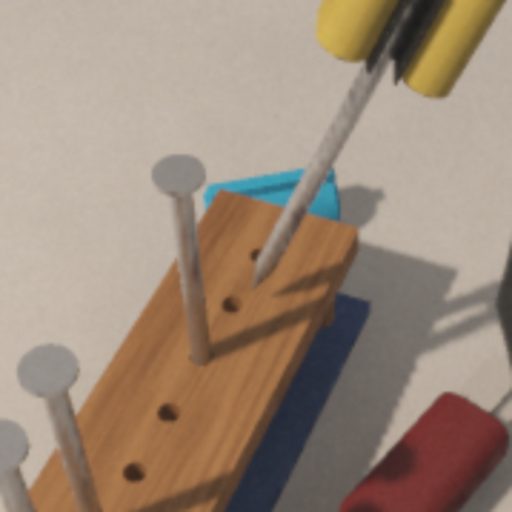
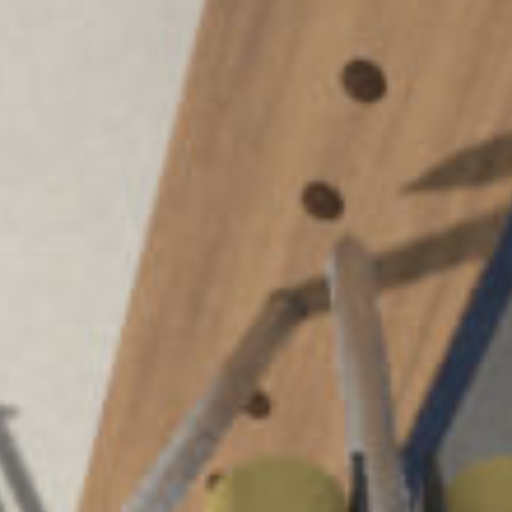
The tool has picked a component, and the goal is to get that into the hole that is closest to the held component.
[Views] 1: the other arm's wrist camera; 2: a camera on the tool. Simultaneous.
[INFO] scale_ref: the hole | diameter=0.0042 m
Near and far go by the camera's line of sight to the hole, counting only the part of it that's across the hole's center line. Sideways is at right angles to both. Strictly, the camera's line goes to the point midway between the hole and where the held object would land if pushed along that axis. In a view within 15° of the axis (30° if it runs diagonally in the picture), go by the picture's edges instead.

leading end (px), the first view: [252, 289]
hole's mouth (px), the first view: [231, 304]
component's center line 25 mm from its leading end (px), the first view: [309, 186]
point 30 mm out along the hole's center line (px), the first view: [221, 190]
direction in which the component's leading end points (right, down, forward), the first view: [-0.39, 0.67, 0.64]
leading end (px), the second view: [347, 233]
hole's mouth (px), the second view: [322, 201]
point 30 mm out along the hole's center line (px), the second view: [179, 407]
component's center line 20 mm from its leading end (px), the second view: [359, 339]
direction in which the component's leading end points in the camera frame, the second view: [0.00, -0.57, 0.82]
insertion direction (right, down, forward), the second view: [0.41, -0.67, 0.62]
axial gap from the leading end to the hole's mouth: 4.3 mm
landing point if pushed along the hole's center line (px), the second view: [365, 206]
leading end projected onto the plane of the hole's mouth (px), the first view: [253, 304]
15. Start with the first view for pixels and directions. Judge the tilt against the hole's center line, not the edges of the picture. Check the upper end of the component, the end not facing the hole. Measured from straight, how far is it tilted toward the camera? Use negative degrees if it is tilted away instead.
-8°
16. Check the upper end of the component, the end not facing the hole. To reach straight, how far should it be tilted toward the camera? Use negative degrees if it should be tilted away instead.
8°
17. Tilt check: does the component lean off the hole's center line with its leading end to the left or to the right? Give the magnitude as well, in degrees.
26° left
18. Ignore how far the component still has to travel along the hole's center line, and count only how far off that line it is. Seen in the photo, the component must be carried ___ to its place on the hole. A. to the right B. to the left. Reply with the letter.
B
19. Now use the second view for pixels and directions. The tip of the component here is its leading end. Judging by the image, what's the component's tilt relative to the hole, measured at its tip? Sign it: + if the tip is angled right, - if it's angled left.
-15°
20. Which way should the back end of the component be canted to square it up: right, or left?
It should be canted left.
